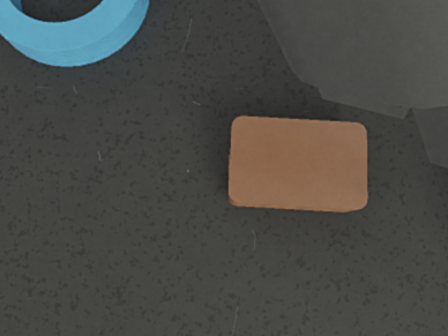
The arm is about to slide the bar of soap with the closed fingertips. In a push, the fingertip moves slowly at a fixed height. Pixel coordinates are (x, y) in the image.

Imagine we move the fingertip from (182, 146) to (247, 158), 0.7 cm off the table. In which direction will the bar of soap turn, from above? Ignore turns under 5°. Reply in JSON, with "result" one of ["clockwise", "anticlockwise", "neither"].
{"result": "neither"}
